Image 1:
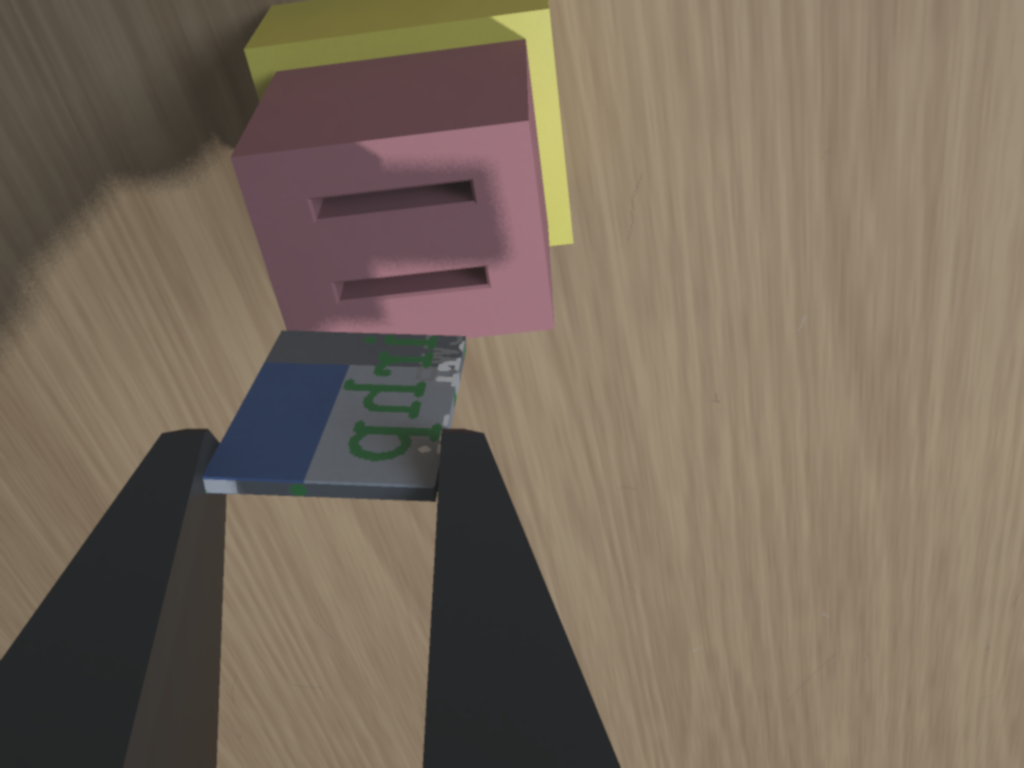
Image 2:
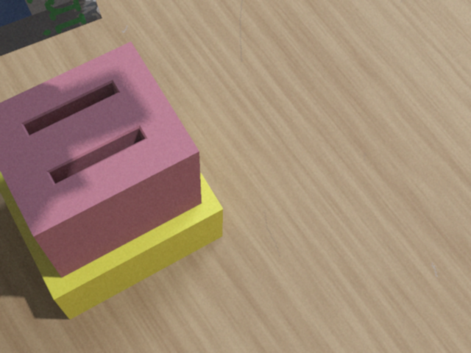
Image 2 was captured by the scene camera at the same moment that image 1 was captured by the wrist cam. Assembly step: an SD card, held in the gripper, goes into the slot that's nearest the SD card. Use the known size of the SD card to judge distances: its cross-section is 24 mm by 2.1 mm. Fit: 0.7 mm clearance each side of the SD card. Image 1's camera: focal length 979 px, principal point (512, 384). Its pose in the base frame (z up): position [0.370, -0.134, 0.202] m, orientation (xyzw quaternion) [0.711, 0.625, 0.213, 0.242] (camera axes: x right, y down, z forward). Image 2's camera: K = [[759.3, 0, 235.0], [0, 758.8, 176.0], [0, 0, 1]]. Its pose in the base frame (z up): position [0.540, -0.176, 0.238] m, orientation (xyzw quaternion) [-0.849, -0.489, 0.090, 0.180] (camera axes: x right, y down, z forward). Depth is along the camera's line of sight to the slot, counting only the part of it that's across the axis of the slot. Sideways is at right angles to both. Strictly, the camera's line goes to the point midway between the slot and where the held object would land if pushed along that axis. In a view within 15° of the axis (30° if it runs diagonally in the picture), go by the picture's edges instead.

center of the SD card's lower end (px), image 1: (374, 339)
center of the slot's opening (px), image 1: (392, 201)
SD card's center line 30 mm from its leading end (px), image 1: (322, 478)
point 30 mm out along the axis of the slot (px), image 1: (370, 305)
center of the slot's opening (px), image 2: (71, 107)
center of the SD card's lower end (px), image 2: (49, 34)
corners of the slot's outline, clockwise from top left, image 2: (23, 124), (111, 81), (117, 91), (28, 134)
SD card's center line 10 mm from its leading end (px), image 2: (34, 4)
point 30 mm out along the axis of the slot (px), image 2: (47, 44)
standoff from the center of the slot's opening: 35.4 mm
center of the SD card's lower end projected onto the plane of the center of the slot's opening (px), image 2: (76, 111)
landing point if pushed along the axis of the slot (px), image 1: (399, 211)
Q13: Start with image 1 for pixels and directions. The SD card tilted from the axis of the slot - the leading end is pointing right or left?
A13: right
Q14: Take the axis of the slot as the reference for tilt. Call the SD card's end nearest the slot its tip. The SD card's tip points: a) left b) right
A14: b
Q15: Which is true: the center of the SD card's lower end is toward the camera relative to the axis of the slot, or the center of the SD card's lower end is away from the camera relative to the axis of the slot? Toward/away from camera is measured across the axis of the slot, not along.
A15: away
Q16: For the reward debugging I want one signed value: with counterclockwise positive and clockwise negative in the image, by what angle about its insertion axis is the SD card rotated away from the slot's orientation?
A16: -7°
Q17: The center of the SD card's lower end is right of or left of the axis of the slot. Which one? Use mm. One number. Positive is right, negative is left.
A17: 1.4
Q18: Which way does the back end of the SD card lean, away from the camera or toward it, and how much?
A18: Toward the camera, 5 degrees.
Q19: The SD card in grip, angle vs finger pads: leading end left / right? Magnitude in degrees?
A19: right, 3°
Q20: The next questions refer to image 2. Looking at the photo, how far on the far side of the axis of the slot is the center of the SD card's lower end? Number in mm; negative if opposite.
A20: -1.7
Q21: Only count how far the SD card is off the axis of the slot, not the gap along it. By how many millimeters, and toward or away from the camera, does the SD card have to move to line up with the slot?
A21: 1.7 mm away from the camera.
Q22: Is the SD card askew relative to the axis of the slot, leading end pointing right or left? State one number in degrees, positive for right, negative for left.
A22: 3
